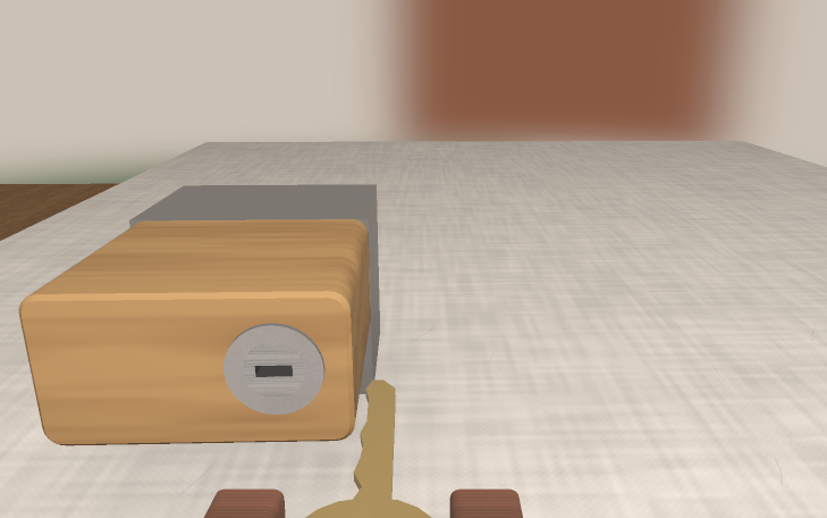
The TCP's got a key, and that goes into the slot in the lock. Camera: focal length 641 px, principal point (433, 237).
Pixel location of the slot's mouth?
(274, 371)
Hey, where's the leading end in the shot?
(378, 383)
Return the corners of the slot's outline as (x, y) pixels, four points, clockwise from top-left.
(254, 365), (292, 365), (293, 376), (255, 377)
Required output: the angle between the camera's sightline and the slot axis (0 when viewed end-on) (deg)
31
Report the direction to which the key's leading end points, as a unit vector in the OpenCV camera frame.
[-0.03, -0.38, 0.92]
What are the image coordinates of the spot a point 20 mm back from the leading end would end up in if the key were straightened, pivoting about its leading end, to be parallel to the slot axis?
(372, 442)
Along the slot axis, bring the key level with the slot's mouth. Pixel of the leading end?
(380, 366)
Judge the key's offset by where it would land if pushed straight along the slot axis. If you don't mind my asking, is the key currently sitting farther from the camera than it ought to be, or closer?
closer
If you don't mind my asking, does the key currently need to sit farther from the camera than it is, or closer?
farther
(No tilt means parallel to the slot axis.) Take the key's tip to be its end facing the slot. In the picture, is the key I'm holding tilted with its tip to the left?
Yes
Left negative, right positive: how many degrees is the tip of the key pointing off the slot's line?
-2°
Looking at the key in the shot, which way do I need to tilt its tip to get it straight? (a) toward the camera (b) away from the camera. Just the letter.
b
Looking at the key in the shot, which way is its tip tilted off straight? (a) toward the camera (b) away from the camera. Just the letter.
a
